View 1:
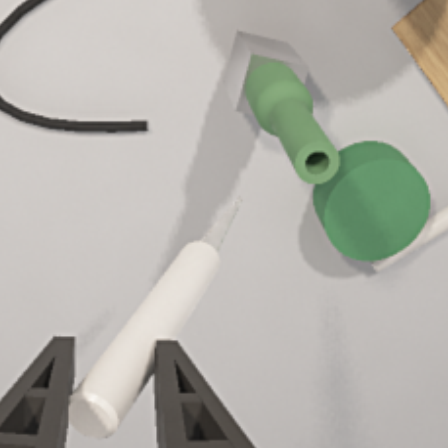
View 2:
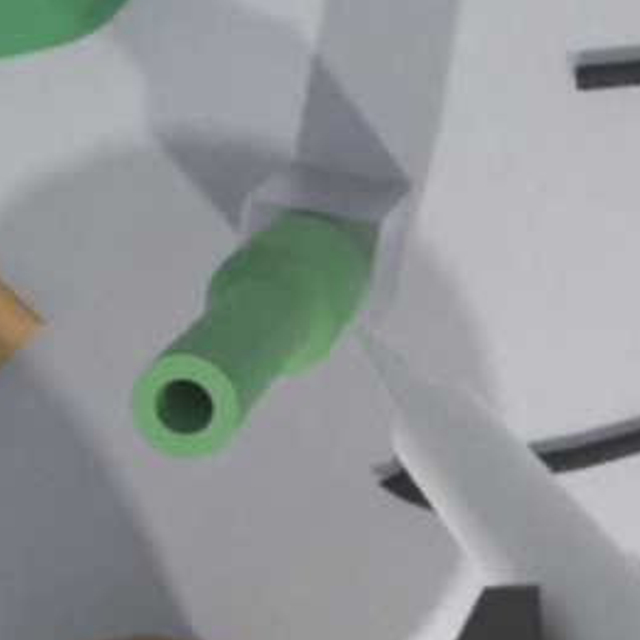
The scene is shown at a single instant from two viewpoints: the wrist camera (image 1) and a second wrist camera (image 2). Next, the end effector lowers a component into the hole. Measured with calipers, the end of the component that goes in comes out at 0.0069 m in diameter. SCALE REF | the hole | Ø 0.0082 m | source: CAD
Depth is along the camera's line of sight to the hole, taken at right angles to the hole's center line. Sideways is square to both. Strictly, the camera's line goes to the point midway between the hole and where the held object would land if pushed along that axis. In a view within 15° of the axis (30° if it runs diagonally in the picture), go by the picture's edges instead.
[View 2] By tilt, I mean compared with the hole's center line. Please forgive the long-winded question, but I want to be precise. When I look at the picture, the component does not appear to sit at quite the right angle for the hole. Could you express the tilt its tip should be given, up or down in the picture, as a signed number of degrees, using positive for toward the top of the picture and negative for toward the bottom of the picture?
-1.6°

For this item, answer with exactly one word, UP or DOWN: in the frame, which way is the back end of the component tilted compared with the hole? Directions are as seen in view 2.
DOWN

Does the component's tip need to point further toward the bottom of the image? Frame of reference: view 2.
Yes

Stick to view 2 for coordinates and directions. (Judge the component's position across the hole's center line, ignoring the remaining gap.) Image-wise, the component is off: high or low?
High

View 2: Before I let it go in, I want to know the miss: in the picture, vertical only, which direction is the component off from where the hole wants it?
Up

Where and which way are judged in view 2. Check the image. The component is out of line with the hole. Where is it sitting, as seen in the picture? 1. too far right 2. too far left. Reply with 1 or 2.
1

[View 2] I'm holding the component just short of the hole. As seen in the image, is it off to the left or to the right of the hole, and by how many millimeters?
To the right, 24.5 mm

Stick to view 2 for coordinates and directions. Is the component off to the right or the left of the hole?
It's off to the right.

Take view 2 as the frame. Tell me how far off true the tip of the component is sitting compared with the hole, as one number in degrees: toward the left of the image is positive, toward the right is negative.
20.8°

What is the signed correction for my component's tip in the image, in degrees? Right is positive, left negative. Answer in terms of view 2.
20.8°
